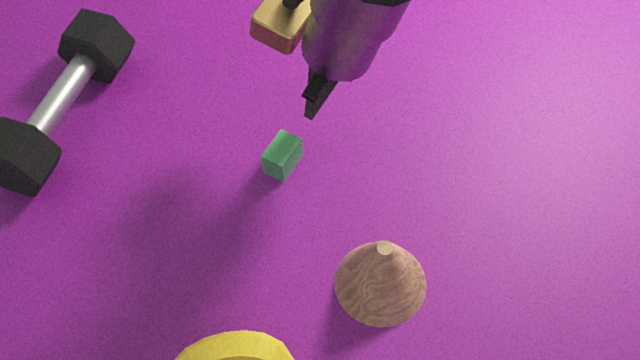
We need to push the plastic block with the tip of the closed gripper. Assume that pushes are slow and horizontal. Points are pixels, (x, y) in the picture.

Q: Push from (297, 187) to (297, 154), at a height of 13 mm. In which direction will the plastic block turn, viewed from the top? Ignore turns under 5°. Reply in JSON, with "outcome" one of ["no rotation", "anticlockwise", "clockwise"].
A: {"outcome": "anticlockwise"}
